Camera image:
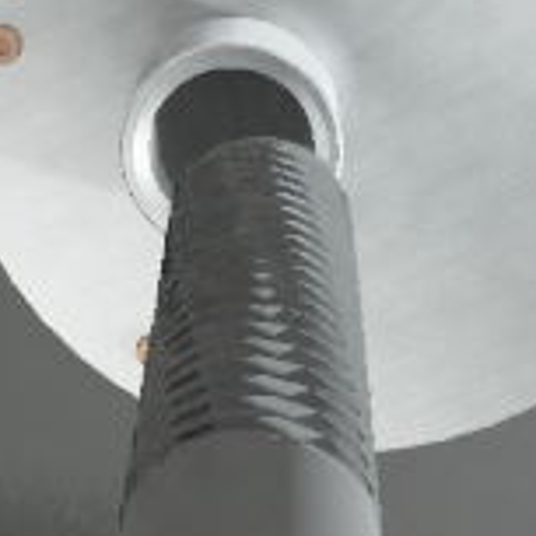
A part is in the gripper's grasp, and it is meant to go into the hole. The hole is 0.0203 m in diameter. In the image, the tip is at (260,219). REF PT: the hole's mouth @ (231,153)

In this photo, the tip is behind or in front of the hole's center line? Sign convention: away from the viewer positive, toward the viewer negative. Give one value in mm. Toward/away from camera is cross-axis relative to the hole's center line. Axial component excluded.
-0.6
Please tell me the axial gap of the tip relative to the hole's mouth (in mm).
25.5 mm
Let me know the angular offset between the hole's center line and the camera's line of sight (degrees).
16.9°
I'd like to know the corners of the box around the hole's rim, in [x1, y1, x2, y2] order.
[146, 71, 315, 233]
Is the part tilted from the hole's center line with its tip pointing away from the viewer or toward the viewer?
Toward
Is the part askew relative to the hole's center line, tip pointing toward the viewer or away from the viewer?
Toward
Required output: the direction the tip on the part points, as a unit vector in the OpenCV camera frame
[0.02, -0.44, 0.90]
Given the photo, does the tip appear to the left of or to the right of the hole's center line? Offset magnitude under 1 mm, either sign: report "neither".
Right
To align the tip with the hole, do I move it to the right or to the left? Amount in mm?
Left, 3.7 mm
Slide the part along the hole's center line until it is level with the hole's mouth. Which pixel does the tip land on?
(262,150)
